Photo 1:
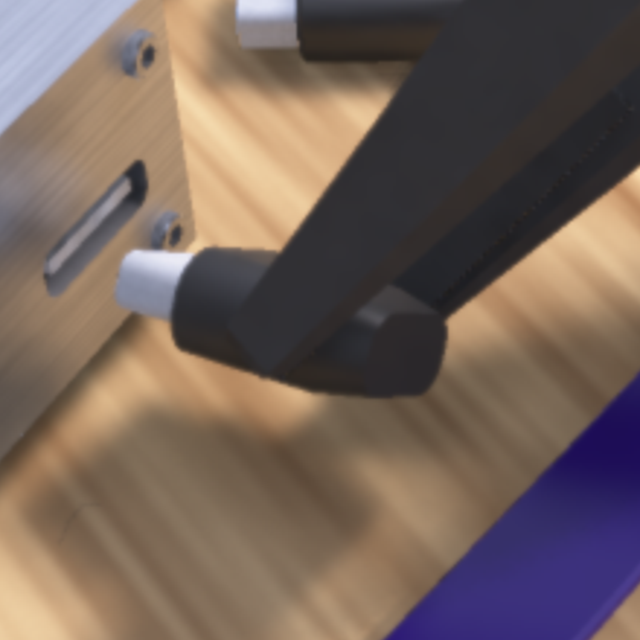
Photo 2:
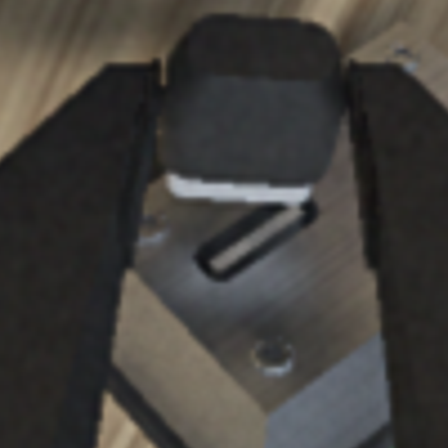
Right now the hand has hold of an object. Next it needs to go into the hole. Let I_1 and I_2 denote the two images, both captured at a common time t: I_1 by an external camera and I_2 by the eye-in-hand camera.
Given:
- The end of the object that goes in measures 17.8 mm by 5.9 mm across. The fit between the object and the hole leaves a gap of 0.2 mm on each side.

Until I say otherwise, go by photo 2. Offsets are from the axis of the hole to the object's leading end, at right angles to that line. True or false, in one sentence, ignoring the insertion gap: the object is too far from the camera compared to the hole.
True, it is too far from the camera.
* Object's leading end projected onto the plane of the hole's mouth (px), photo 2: (237, 213)
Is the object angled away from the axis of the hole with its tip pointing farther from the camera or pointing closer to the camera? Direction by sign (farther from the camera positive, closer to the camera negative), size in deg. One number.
+3
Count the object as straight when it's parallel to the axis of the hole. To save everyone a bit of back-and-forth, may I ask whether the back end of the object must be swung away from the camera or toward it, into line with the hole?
Away
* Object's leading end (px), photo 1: (165, 280)
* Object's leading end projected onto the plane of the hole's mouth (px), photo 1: (102, 256)
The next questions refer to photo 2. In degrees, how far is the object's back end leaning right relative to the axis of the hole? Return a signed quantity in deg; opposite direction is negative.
+4
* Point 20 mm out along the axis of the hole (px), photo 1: (267, 289)
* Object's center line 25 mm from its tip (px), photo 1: (376, 345)
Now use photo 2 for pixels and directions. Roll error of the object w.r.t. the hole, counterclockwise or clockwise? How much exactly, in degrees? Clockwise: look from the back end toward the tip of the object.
Clockwise, 41 deg
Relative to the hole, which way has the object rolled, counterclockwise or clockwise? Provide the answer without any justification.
Clockwise
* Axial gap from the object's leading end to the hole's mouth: 8 mm
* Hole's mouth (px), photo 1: (97, 227)
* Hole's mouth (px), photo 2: (257, 234)
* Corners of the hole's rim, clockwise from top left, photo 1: (143, 151), (150, 197), (50, 306), (40, 260)
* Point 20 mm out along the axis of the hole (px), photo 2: (263, 143)
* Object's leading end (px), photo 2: (238, 180)
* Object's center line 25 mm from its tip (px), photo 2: (259, 65)
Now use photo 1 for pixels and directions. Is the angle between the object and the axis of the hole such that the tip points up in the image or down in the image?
Down
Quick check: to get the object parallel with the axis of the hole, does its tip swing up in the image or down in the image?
Up
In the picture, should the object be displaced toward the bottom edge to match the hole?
No
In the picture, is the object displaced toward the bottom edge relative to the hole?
Yes
